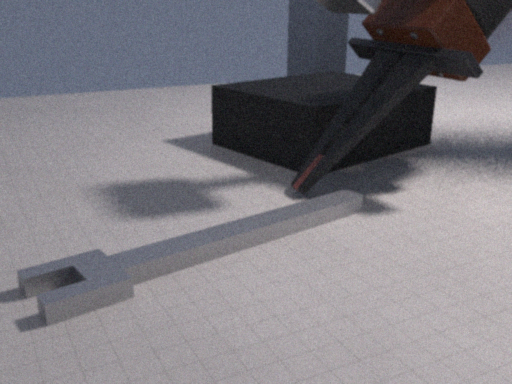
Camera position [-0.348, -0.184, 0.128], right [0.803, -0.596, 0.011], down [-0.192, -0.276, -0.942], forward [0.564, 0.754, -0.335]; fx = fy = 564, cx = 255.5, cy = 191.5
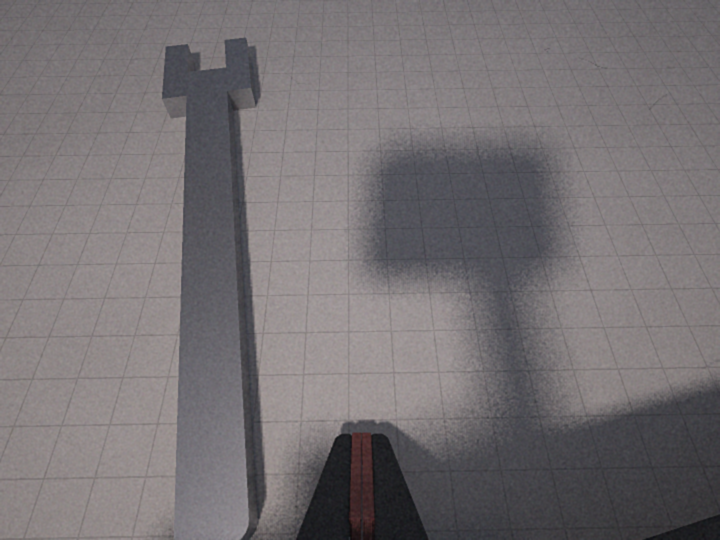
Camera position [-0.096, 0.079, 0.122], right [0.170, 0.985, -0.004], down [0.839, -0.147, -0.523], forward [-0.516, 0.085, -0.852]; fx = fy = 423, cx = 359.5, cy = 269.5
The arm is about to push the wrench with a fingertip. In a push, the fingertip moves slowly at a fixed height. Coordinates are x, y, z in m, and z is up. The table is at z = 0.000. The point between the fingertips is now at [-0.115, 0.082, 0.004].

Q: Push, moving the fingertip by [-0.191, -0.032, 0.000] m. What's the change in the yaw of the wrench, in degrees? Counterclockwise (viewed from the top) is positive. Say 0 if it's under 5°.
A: 9

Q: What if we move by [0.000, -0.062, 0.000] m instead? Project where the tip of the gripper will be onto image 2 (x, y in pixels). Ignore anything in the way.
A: [116, 486]

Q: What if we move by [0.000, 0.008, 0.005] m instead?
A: [392, 432]
